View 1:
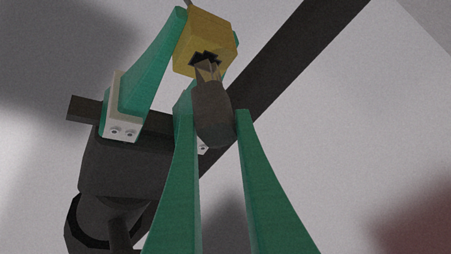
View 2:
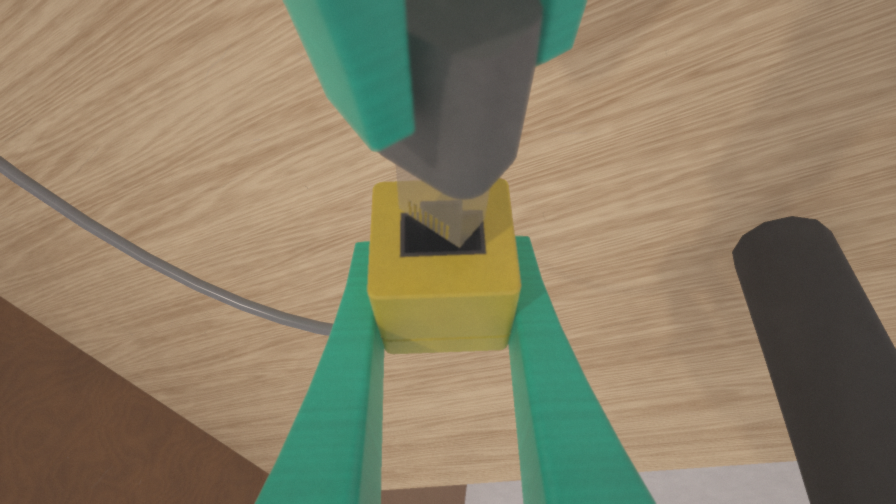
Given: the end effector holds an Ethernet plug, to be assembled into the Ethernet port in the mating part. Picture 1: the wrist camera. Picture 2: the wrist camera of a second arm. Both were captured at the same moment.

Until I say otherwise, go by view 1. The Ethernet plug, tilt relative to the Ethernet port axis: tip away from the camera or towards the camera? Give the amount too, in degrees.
towards, 1°
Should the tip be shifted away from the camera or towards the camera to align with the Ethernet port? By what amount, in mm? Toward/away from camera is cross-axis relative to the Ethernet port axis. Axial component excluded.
away, 0.2 mm
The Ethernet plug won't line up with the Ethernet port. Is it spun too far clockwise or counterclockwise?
It's spun 39° too far clockwise.
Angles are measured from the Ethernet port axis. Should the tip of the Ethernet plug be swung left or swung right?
It should be swung right.
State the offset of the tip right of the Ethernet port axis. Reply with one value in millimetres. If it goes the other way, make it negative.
+0.1
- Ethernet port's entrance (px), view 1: (204, 62)
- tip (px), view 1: (206, 69)
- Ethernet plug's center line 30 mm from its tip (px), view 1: (215, 124)
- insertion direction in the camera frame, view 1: [-0.13, -0.81, 0.57]
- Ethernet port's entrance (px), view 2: (442, 233)
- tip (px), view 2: (441, 214)
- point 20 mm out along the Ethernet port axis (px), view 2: (439, 147)
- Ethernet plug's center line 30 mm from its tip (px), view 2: (448, 49)
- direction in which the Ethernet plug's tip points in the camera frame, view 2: [-0.03, 0.53, 0.85]
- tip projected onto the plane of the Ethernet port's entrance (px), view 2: (442, 231)
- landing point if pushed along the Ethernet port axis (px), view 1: (205, 62)
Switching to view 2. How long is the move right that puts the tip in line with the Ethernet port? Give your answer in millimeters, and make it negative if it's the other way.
0.0
